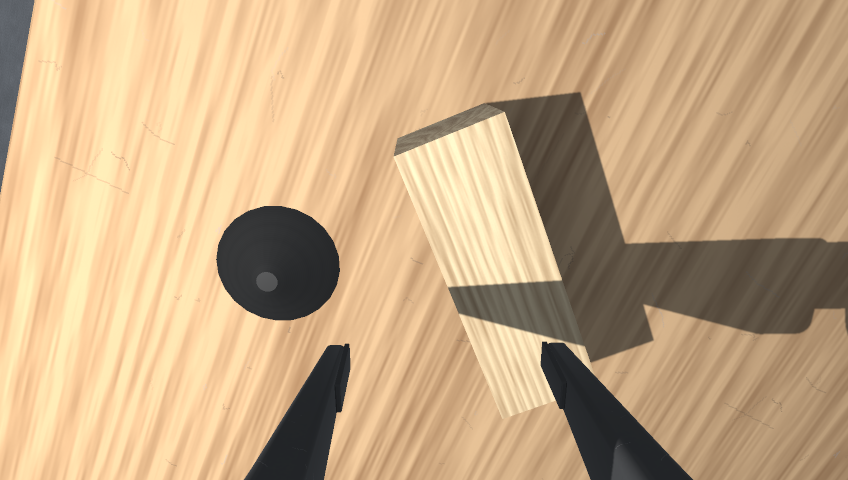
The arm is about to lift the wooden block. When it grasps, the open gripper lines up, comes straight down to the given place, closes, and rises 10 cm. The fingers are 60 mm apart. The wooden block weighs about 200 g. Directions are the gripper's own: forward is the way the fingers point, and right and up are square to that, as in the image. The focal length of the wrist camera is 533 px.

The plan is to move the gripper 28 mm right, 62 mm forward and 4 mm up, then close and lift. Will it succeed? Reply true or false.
true

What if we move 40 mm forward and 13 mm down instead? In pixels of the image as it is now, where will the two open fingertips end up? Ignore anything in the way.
(362, 332) and (515, 330)
